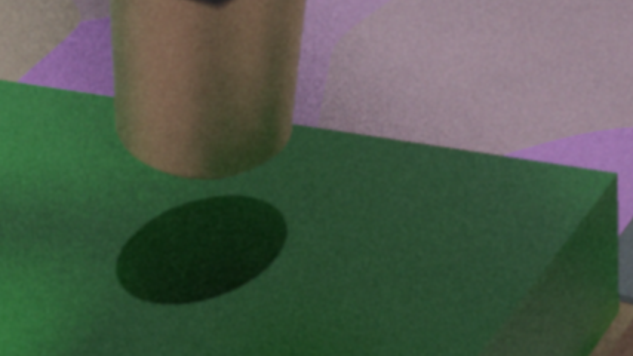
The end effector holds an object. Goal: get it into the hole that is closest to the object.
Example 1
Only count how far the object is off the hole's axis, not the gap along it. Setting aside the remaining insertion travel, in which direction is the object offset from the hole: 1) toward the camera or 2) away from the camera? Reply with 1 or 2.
1

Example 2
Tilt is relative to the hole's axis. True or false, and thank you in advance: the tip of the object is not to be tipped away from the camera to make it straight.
True

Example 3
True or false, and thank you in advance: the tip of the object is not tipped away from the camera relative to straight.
False

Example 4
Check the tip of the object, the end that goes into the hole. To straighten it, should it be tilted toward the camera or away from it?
Toward the camera

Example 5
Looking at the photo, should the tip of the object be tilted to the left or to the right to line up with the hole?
To the right.

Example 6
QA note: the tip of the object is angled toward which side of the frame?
Left

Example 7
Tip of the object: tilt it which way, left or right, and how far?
15° to the right

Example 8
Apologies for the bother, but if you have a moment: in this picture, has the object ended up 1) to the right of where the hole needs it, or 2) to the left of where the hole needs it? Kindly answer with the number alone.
1
